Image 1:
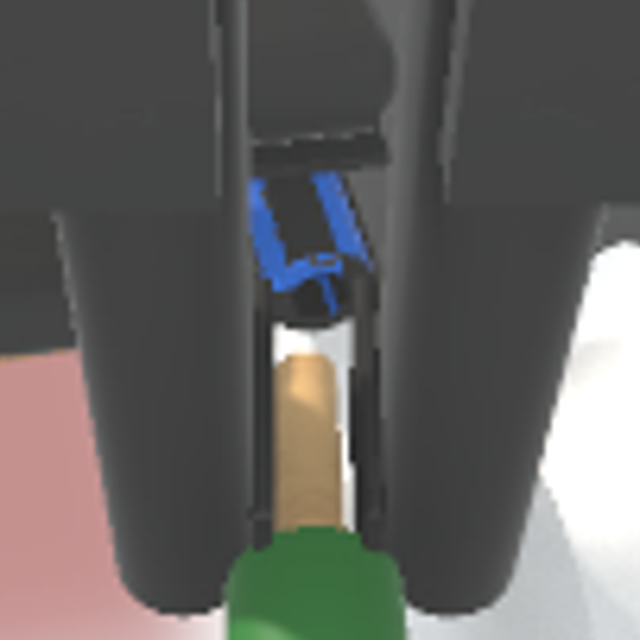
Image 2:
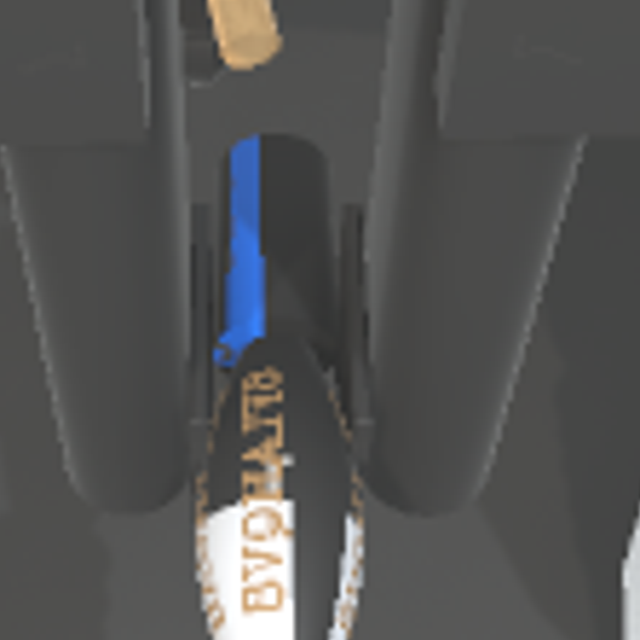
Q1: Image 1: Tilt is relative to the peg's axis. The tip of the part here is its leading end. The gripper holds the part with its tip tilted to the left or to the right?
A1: The tip is tilted to the right.

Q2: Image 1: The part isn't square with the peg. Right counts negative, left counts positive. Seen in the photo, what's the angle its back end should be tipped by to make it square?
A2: -11.4°

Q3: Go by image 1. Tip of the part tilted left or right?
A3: Right

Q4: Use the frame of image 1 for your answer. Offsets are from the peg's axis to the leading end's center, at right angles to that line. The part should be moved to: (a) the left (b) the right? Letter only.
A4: a

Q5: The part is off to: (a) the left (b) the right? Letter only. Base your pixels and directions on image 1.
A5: b

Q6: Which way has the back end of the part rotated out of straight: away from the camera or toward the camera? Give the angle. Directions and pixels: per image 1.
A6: Toward the camera, 14.8°

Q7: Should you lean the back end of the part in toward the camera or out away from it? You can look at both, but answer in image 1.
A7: away
